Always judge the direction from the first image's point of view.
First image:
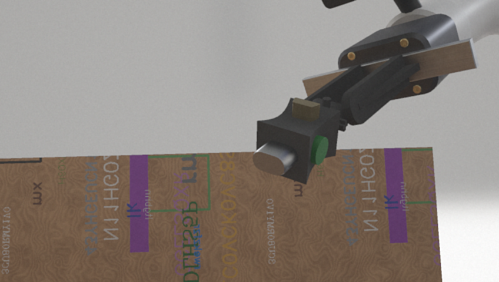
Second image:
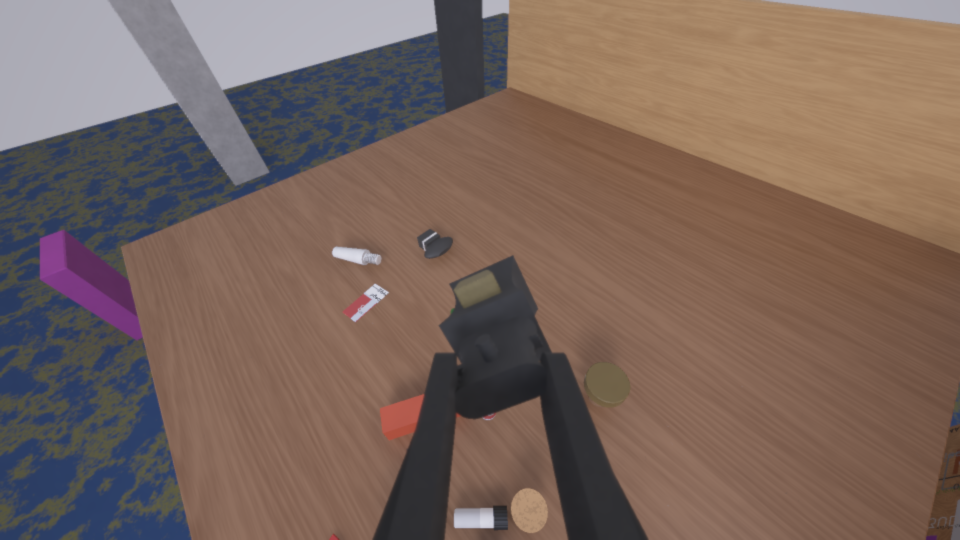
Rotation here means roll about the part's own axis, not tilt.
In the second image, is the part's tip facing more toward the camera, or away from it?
away

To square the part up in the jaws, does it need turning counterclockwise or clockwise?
counterclockwise

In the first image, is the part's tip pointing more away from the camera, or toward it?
toward
